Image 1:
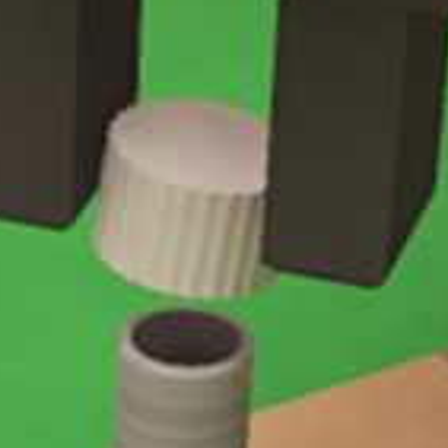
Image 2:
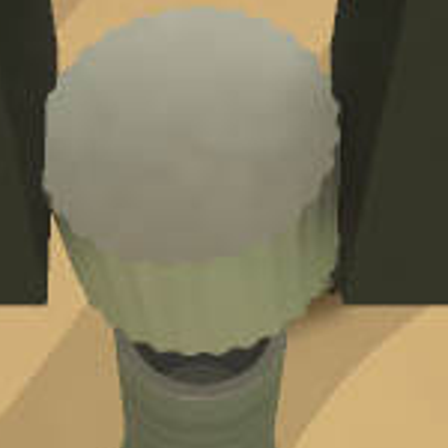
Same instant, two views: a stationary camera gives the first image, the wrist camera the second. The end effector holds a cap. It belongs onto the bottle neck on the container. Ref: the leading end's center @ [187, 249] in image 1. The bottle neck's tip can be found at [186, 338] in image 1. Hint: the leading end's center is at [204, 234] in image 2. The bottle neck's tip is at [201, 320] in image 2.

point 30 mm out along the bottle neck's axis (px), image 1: [199, 84]
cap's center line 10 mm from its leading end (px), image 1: [203, 164]
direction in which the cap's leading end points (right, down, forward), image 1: [-0.13, 0.79, 0.60]
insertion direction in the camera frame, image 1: [-0.01, 0.80, 0.60]
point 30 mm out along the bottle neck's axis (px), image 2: [204, 61]
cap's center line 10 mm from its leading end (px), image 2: [189, 152]
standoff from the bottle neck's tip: 11.2 mm
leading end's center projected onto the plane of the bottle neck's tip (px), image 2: [203, 313]
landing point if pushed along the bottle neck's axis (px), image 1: [182, 341]
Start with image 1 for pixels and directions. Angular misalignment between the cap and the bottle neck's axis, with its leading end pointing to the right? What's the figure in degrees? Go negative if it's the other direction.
-7.0
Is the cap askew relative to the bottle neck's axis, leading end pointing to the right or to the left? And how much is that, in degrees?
left, 7.0°
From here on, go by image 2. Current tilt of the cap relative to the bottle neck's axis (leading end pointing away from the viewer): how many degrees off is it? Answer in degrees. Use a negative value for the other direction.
+2.4
